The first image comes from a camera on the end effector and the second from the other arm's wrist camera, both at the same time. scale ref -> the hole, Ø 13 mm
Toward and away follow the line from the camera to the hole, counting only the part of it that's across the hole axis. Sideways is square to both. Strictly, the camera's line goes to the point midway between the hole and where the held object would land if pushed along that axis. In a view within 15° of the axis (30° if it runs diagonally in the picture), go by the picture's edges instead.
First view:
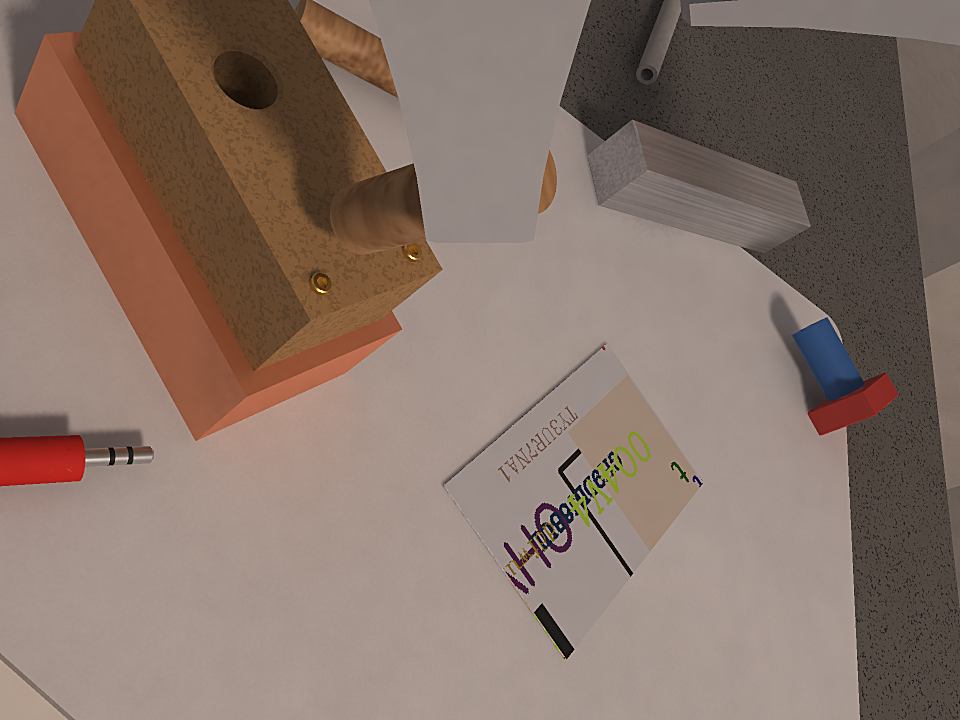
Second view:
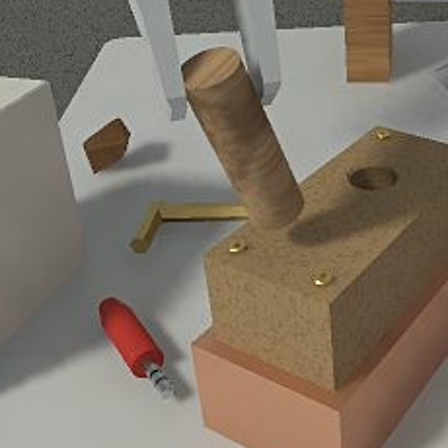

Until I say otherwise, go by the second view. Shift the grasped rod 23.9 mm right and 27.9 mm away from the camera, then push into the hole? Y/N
No. Swing the grasped rod's rear end 14° right and 14° away from the camera, pivoting on its leading end. Then make that move, and guide it straight in.
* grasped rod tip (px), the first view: (359,219)
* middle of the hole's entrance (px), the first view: (248,77)
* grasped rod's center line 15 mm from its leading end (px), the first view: (412,204)
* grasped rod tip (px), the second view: (277,208)
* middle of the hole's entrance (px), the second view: (373,175)
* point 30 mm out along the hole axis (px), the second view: (370,73)
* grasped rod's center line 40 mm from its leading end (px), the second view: (211,73)
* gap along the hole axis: 9.9 mm
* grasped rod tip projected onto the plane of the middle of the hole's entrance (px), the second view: (280,244)
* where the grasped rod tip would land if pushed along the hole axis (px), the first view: (333,245)
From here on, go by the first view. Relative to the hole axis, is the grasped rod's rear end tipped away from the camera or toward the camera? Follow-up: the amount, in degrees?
toward, 12°
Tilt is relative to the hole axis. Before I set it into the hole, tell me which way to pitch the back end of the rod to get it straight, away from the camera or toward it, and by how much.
Away from the camera by 12°
